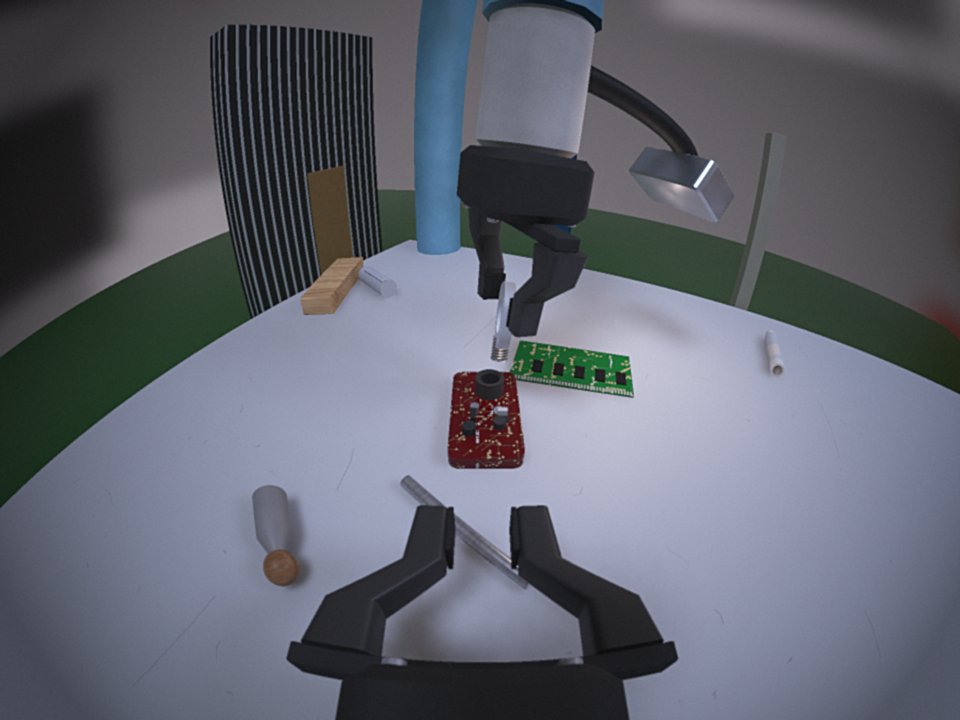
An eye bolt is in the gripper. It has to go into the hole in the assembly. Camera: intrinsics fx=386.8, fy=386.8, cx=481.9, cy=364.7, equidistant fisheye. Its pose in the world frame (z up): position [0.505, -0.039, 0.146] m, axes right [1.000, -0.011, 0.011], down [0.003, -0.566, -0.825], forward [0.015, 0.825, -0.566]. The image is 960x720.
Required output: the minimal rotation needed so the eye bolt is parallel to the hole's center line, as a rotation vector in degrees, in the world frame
[18, -6, 0]
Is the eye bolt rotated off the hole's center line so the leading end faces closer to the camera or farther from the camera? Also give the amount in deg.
Closer, 18°
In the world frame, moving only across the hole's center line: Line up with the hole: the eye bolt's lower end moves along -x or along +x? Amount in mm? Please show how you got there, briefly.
Move right ≈ -4.8 mm, along [1.00, -0.06, 0.00]
Move farther from the camera ≈ -2.2 mm, along [0.06, 1.00, 0.00]
x: -4.8 × 1.0 + -2.2 × 0.06 = -4.9 mm
So: -x, 4.9 mm
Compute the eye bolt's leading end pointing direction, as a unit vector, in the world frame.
[-0.11, -0.31, -0.94]
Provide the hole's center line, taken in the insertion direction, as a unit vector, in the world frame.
[0.00, 0.00, -1.00]
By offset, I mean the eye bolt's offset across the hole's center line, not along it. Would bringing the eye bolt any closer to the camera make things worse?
No
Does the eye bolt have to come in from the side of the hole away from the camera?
Yes
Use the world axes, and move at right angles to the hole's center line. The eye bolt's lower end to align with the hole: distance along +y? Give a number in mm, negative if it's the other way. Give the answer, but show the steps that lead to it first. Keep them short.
Move right ≈ -4.8 mm, along [1.00, -0.06, 0.00]
Move farther from the camera ≈ -2.2 mm, along [0.06, 1.00, 0.00]
y: -4.8 × -0.06 + -2.2 × 1.0 = -1.9 mm
So: -1.9
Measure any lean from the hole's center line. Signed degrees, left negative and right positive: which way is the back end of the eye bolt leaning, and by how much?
+5°
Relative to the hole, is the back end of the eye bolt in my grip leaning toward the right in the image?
Yes
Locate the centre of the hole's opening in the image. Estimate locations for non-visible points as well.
[489, 377]
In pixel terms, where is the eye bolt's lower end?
[498, 359]
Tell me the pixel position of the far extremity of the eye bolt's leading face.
[498, 357]
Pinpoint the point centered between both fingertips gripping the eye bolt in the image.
[504, 311]
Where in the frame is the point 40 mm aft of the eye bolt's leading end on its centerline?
[508, 287]
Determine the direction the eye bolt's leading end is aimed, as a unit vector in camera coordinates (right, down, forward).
[-0.12, 0.95, 0.28]
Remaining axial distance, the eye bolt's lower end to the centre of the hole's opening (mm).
10.5 mm
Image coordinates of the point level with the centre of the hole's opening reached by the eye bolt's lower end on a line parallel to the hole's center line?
[498, 375]
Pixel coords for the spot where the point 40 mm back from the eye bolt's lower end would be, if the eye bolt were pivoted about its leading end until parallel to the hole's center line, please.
[501, 292]
